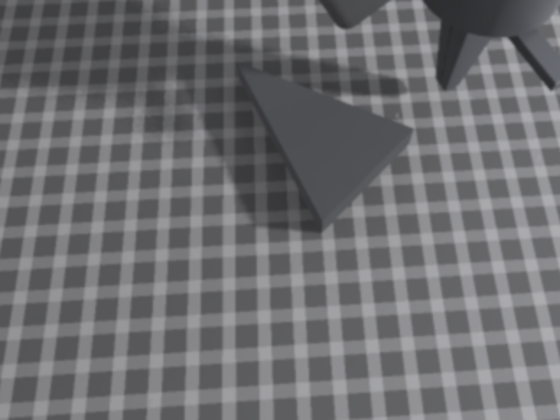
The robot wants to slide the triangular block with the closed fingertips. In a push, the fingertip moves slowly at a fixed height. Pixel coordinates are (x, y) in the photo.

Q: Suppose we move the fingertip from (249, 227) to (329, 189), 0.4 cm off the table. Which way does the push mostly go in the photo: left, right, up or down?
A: right

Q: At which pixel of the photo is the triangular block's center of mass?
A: (322, 141)

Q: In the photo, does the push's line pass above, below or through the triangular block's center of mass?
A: Below it

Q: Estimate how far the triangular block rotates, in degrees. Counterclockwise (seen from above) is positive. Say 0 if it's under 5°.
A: 20
